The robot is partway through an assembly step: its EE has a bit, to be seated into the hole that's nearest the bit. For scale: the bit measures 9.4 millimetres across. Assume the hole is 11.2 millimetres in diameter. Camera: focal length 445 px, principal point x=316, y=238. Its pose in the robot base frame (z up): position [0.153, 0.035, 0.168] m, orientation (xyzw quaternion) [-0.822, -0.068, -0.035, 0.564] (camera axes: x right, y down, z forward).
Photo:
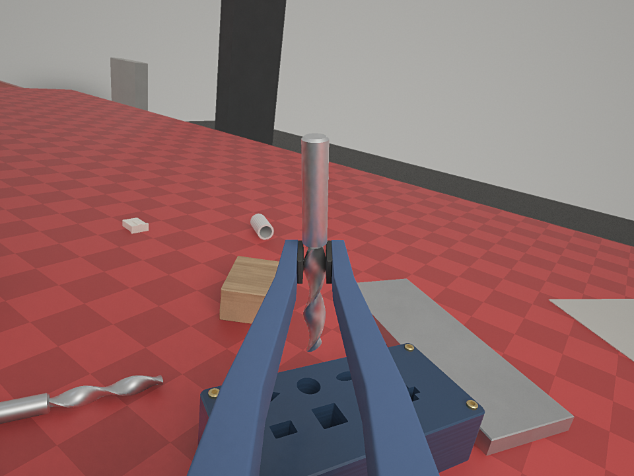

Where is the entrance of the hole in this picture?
x=308, y=385

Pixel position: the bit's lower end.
x=314, y=345

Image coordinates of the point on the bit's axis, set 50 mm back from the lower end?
x=314, y=244

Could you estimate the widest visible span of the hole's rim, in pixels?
24 px

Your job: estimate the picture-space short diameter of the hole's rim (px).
16 px

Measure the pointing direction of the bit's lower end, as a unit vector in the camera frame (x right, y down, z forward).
[-0.01, 0.88, 0.47]

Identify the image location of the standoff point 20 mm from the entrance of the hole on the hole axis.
x=314, y=349

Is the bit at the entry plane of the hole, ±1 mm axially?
No

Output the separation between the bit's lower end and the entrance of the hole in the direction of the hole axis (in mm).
25.9 mm

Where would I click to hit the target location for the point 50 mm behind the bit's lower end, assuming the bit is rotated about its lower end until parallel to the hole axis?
x=330, y=238

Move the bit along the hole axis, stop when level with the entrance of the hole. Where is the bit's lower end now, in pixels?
x=306, y=393

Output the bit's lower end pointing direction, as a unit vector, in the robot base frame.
[0.12, 0.12, -0.99]

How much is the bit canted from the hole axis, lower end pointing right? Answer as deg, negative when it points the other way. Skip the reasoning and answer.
7

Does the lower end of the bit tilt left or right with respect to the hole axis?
Right

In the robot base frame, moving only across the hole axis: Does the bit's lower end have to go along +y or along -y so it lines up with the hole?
+y

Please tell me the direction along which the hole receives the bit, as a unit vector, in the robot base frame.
[0.00, 0.00, -1.00]

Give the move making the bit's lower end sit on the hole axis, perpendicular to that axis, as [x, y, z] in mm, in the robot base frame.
[0.5, 5.5, 0.0]

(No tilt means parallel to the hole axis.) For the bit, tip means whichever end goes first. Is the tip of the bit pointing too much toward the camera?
No

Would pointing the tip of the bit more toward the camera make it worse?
No

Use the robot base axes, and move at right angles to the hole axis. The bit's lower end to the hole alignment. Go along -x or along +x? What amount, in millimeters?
+x, 0.5 mm

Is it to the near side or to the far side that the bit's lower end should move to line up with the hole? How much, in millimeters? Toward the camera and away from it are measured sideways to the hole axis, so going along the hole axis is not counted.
Far side, 5.5 mm
